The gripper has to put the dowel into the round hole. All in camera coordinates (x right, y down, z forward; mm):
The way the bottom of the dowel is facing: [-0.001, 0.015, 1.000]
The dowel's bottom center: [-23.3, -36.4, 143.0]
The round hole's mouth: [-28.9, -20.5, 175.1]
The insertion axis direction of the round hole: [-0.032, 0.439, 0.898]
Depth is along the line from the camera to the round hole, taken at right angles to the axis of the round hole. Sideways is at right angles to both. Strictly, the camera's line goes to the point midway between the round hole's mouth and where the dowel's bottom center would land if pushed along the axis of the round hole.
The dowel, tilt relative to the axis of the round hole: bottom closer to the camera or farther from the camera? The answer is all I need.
farther
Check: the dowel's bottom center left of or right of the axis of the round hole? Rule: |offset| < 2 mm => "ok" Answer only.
right
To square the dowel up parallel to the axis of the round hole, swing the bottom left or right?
left
